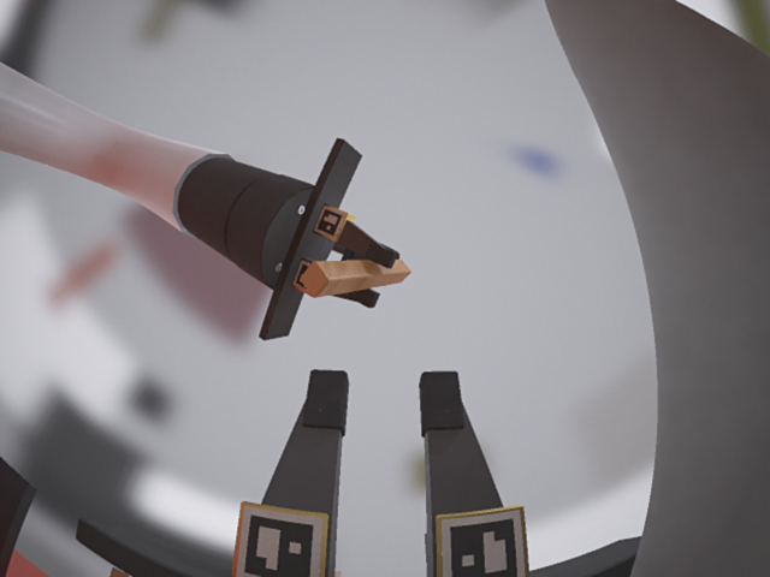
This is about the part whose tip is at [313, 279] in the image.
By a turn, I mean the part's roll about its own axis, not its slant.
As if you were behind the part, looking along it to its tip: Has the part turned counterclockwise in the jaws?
yes
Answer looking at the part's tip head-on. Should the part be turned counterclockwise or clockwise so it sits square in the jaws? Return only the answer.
counterclockwise
